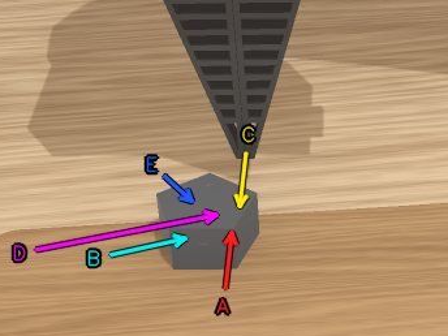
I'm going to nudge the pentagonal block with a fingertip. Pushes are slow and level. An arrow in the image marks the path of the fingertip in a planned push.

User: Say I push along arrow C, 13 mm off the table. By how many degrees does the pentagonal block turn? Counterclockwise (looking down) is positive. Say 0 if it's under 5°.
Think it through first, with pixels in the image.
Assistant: The push goes from [245, 153] to [239, 206].
In the image, it goes mostly down.
The center of mass is at [207, 223]. Projected to the push's height, it's at [206, 215].
The push's line passes right of the center of mass.
Pushing down, right of the center of mass, turns it clockwise.
Answer: -21
